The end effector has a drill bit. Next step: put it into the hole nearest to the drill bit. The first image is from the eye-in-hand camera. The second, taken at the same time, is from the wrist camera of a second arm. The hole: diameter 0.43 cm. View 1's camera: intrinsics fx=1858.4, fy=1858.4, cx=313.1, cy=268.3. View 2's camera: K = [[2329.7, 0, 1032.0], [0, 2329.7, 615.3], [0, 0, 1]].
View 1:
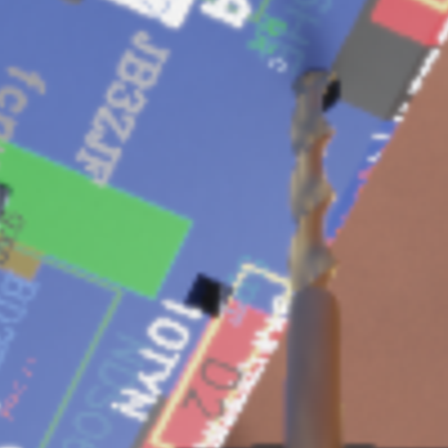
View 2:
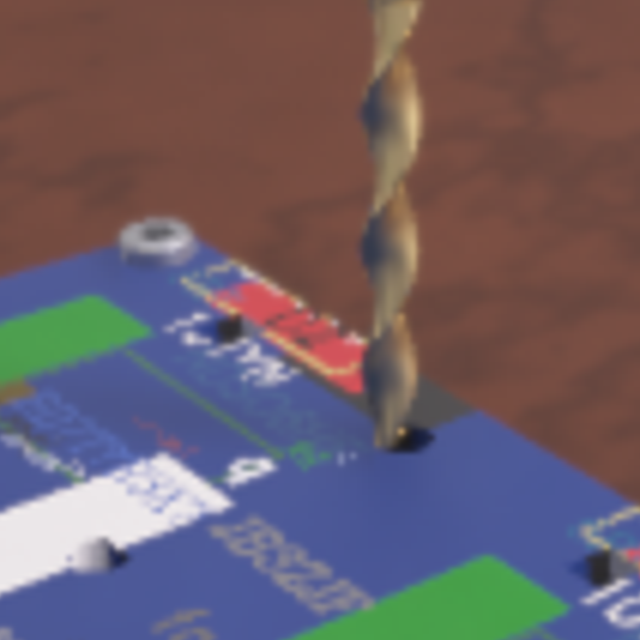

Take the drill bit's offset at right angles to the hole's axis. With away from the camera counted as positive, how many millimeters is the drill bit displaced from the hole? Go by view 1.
-1.1 mm
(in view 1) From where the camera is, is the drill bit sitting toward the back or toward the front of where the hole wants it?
front
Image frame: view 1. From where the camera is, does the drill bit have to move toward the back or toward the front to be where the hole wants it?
back
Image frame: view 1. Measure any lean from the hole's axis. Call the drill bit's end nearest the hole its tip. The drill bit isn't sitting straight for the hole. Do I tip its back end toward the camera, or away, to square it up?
Toward
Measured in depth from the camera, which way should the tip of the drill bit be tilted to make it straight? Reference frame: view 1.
Away from the camera
